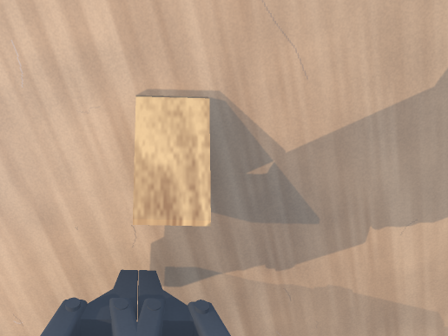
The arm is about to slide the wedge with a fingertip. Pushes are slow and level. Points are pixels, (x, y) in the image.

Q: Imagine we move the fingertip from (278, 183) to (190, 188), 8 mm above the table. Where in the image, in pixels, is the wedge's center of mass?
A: (170, 167)

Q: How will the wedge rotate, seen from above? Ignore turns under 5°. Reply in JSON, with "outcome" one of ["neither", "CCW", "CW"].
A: {"outcome": "CW"}
